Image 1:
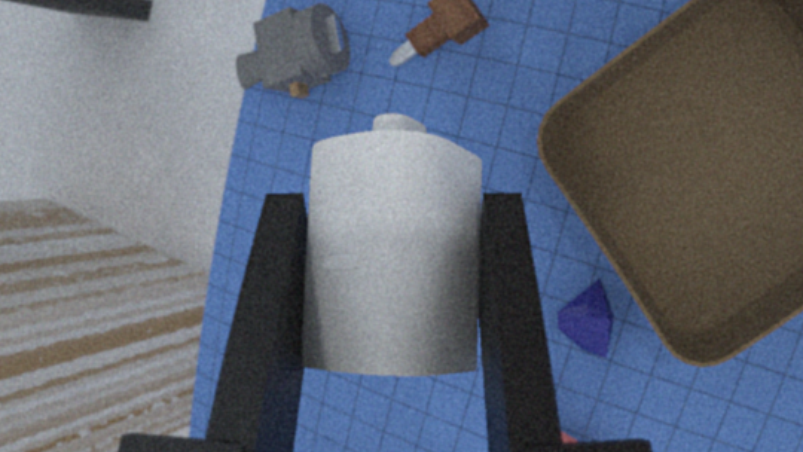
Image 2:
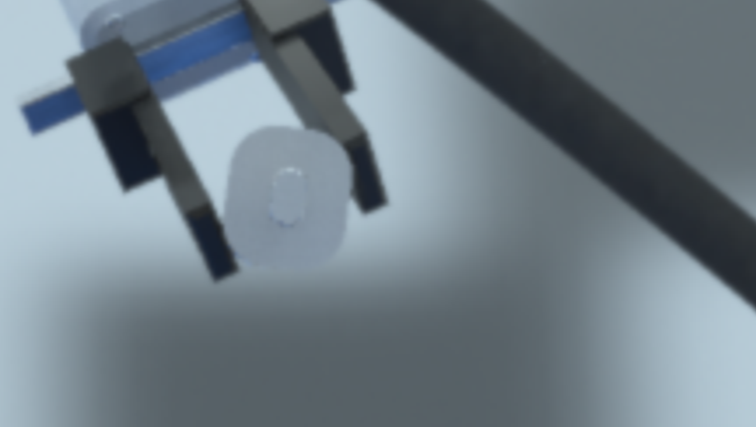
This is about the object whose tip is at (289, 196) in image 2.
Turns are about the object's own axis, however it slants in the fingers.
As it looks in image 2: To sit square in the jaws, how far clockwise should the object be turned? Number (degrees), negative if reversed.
-31.2

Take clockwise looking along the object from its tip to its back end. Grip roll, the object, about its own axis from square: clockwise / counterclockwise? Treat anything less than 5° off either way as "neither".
clockwise

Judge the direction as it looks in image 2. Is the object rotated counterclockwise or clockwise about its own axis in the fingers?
clockwise
